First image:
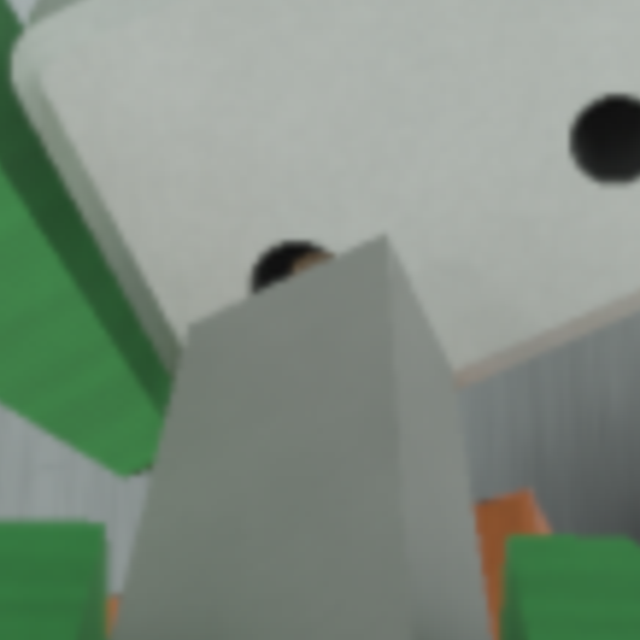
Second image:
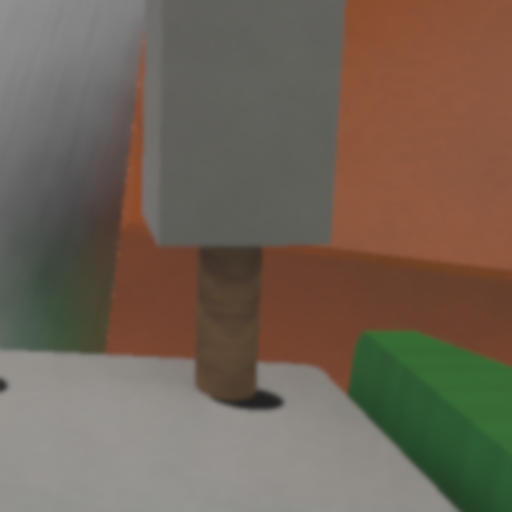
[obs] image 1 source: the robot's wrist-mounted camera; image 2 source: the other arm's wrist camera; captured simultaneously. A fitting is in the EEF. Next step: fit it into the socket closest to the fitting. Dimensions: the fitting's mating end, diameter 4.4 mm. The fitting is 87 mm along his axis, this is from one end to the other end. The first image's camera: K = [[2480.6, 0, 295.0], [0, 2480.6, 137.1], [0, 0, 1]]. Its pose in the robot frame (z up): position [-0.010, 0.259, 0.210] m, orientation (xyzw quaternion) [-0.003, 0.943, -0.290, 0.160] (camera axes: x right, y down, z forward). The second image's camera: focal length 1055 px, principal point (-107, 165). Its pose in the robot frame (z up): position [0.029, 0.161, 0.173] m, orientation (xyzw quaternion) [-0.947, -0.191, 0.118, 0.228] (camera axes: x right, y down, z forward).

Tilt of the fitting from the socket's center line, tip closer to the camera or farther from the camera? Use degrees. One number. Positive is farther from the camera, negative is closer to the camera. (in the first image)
7
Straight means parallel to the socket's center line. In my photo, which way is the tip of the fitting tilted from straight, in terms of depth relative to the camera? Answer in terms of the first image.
Away from the camera
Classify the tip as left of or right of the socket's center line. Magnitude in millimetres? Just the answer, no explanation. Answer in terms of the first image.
1.5 mm right
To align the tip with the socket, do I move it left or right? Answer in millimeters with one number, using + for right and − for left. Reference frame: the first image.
-1.5
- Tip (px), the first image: (323, 289)
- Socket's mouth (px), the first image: (296, 284)
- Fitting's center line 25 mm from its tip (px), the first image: (317, 416)
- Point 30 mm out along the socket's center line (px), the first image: (285, 518)
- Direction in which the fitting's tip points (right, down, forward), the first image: [0.02, -0.18, 0.98]
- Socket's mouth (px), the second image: (245, 397)
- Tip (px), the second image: (225, 387)
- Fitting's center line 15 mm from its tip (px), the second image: (232, 193)
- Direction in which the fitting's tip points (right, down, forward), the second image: [0.04, 0.97, 0.24]
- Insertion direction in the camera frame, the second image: [-0.02, 0.99, 0.13]
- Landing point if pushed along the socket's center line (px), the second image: (224, 393)
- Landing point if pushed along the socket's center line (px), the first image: (323, 286)
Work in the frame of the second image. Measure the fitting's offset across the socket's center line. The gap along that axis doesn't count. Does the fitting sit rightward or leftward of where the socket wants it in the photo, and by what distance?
Leftward, 1.5 mm
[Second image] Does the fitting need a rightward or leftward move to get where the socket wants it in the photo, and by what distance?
Rightward, 1.5 mm
